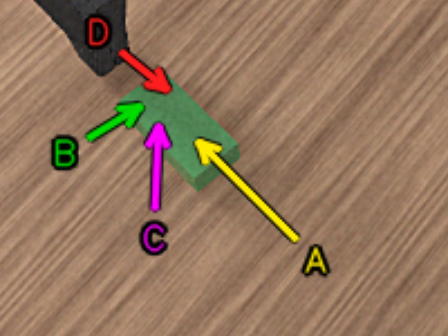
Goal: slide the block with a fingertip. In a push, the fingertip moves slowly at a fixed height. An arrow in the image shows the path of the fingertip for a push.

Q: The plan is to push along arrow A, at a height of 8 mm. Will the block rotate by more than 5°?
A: No
